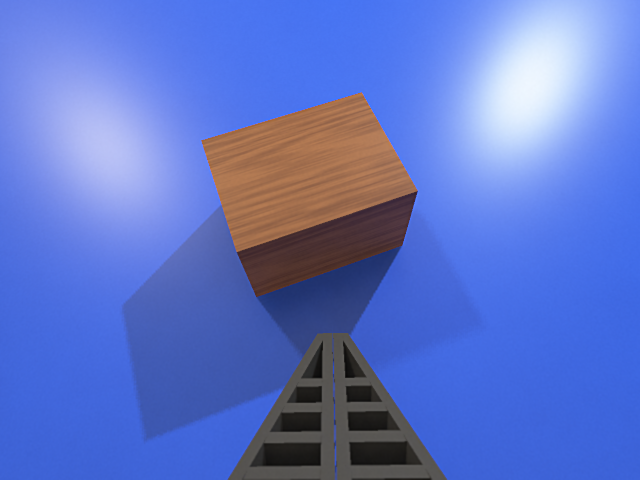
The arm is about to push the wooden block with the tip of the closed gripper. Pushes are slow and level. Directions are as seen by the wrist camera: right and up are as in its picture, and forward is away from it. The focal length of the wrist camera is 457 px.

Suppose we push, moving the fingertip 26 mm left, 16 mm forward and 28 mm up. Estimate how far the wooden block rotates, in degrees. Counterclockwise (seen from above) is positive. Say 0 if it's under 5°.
-31
